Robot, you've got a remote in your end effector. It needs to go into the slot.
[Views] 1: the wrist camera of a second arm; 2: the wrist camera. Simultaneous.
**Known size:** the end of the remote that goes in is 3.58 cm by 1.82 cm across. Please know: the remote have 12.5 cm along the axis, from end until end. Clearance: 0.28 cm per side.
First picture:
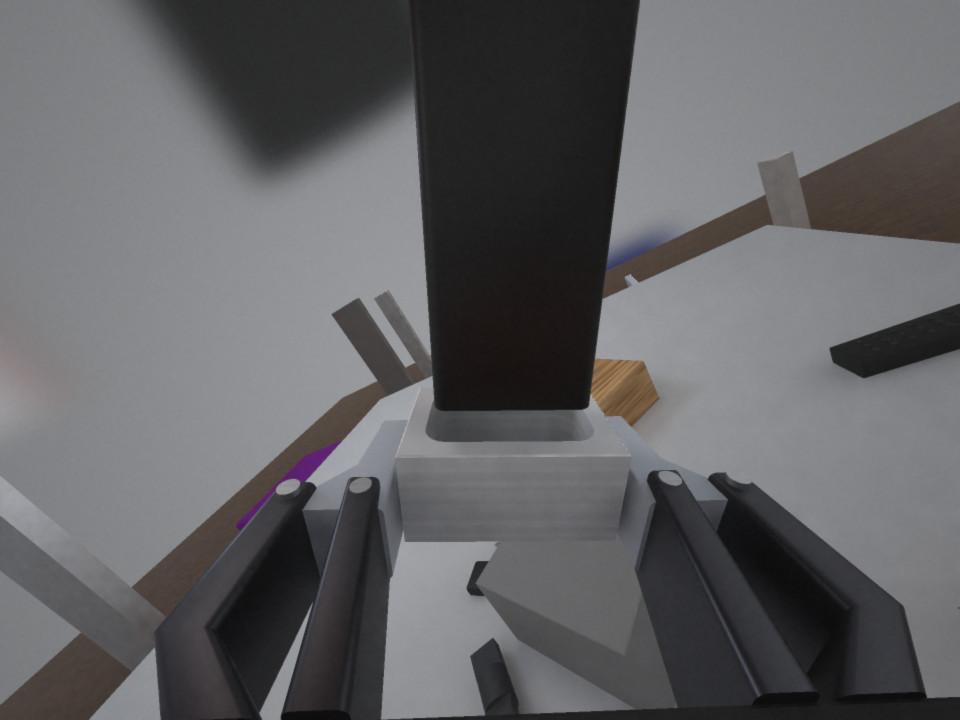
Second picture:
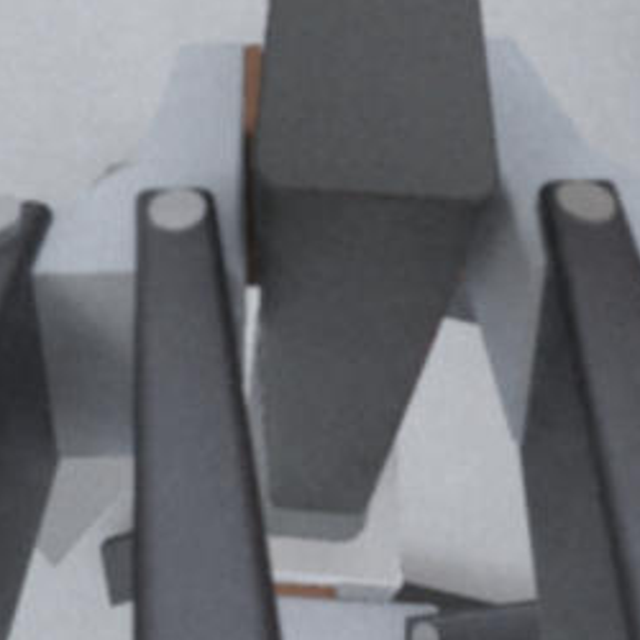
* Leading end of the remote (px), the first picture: (509, 392)
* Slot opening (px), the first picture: (507, 414)
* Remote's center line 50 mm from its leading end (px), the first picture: (515, 163)
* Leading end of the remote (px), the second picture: (322, 396)
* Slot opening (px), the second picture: (308, 406)
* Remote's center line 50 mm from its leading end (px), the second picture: (334, 302)
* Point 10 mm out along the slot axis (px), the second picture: (310, 392)
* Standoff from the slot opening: 8 mm
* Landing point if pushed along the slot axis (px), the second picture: (320, 407)
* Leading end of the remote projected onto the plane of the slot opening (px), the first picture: (508, 419)

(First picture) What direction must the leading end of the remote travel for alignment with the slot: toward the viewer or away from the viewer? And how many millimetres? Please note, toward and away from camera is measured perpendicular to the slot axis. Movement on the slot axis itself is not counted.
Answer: Away, 2 mm

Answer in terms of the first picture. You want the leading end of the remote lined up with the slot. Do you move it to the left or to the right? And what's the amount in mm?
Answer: 0 mm

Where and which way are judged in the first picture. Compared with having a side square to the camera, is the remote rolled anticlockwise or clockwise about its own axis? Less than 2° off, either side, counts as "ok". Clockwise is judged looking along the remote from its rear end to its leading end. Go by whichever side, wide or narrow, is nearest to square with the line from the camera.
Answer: Anticlockwise

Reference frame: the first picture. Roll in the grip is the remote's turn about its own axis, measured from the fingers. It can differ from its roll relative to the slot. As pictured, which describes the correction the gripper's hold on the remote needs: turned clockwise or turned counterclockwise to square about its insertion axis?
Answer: It needs to be turned counterclockwise.
